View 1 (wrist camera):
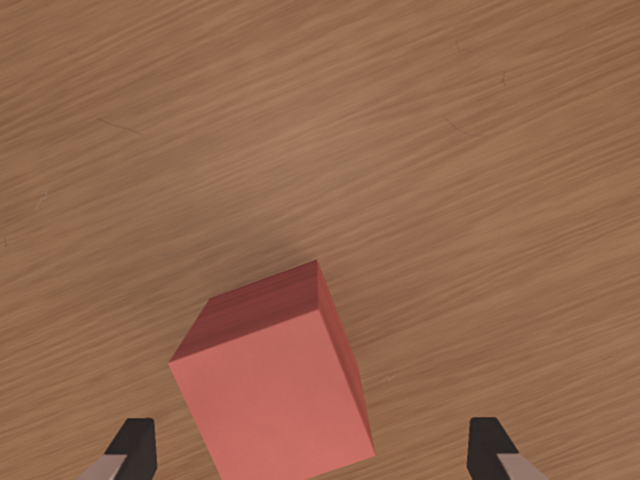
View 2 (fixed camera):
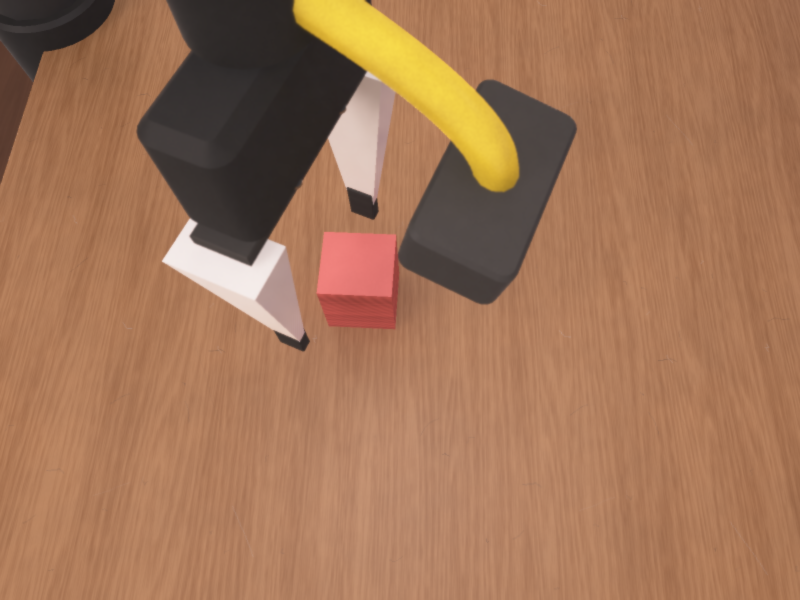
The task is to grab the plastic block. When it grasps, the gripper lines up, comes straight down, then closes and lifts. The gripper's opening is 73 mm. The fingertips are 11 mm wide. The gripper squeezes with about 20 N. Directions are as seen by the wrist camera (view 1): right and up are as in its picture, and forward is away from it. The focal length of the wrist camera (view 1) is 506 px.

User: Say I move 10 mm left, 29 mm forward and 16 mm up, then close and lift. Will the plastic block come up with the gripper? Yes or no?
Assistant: Yes
